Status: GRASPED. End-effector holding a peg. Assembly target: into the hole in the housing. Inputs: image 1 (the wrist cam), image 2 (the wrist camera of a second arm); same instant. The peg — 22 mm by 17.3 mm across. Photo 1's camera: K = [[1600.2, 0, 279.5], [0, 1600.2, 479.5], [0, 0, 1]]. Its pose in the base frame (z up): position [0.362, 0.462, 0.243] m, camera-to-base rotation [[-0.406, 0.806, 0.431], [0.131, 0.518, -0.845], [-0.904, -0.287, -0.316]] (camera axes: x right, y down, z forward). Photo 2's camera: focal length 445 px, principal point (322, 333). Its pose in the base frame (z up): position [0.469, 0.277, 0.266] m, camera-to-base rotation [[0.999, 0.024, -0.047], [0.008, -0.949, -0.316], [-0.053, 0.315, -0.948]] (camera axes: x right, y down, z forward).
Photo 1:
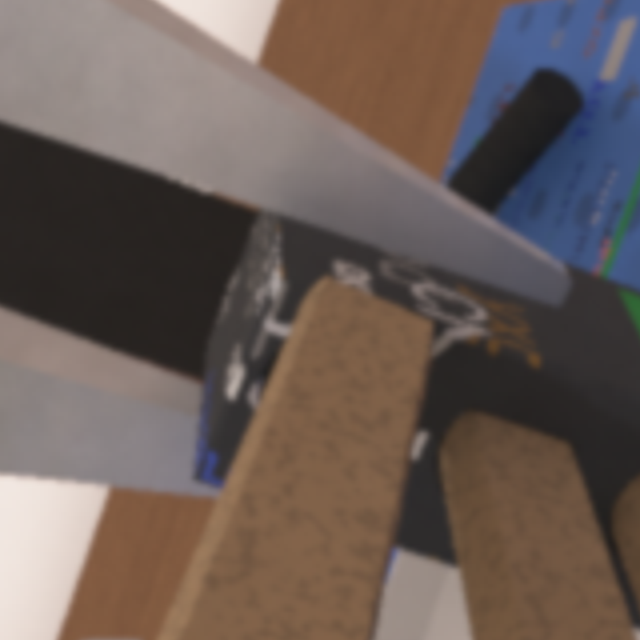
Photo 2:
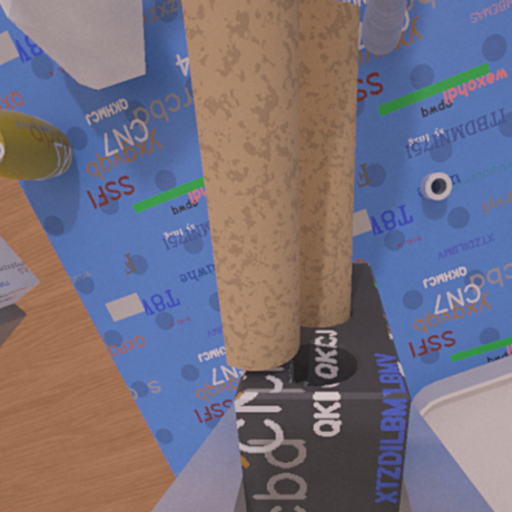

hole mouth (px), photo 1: (327, 399)
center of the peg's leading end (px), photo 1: (365, 333)
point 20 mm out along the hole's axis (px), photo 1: (330, 454)
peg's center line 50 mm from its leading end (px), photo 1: (322, 470)
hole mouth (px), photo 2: (315, 361)
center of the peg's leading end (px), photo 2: (257, 343)
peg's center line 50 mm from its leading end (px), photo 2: (242, 137)
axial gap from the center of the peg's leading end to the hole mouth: 5.3 mm
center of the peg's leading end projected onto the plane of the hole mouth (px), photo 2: (258, 360)
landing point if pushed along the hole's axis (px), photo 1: (363, 320)

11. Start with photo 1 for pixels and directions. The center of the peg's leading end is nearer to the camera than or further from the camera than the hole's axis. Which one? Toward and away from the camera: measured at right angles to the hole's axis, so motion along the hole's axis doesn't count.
nearer

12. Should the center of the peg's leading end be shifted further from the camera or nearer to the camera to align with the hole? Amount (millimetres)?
further, 13.4 mm

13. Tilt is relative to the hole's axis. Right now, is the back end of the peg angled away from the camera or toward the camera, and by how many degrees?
Toward the camera, 2 degrees

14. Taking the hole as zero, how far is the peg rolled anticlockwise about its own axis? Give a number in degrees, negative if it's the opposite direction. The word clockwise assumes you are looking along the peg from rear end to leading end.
0

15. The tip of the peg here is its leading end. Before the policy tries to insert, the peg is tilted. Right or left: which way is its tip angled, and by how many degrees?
Right, 9 degrees

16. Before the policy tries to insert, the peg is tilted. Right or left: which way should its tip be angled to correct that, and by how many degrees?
Left, 9 degrees
